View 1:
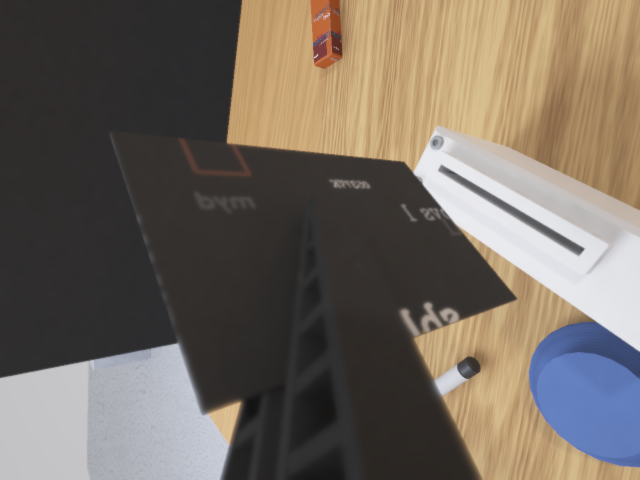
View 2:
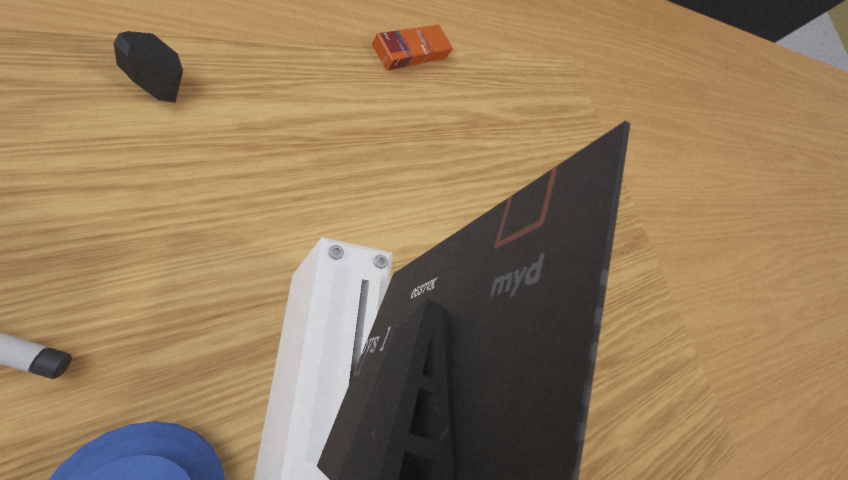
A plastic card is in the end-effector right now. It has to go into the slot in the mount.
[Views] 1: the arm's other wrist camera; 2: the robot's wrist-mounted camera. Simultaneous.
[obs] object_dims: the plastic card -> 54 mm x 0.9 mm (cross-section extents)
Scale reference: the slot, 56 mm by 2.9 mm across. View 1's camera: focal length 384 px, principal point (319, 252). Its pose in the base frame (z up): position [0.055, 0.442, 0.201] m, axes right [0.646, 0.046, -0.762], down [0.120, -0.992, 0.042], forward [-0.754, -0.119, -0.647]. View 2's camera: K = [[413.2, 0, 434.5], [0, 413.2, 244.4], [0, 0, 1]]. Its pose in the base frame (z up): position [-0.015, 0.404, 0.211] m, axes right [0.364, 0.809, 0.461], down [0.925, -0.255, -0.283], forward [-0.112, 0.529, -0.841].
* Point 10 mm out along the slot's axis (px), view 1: (486, 203)
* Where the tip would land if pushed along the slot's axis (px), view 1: (495, 224)
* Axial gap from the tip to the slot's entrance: 26 mm
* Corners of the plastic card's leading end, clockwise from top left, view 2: (391, 277), (394, 278), (321, 461), (318, 460)
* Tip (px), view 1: (454, 223)
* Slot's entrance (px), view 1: (501, 204)
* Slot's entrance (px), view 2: (355, 360)
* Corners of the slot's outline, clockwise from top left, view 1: (441, 164), (585, 248), (578, 256), (437, 171)
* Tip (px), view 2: (360, 360)
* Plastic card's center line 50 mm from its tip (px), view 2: (437, 349)
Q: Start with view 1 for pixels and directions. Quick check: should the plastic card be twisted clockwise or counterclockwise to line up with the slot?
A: counterclockwise
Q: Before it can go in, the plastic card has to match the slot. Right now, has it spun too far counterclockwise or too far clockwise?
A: clockwise
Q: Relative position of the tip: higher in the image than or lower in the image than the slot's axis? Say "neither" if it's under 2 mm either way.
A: Lower
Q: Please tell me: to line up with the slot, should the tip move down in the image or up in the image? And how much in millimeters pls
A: Up, 7 mm
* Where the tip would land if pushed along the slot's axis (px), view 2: (335, 364)
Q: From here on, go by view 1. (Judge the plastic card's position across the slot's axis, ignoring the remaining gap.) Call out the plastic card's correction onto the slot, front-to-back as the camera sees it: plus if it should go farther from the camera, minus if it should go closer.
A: -1 mm
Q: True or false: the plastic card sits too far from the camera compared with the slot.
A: True
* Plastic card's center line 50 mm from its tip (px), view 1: (325, 232)
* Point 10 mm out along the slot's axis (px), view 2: (365, 358)
